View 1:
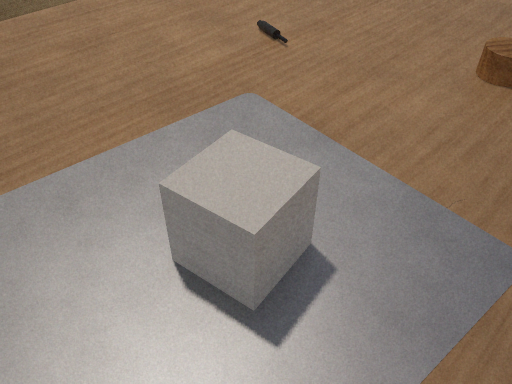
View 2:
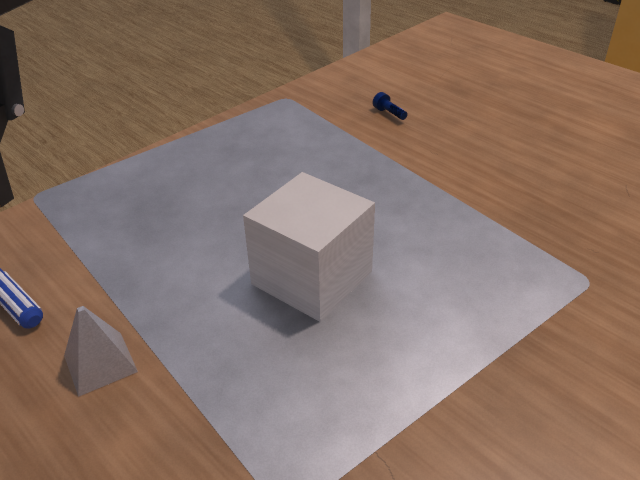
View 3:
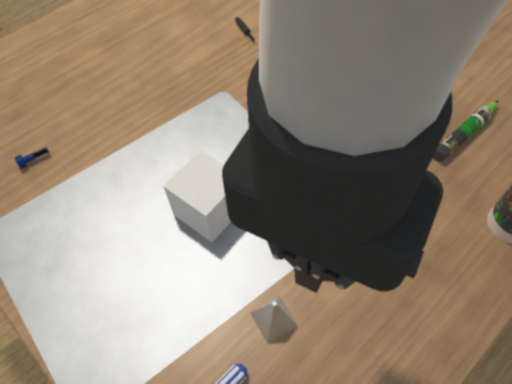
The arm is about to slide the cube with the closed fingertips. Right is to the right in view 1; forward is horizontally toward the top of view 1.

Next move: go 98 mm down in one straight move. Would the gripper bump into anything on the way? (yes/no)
no
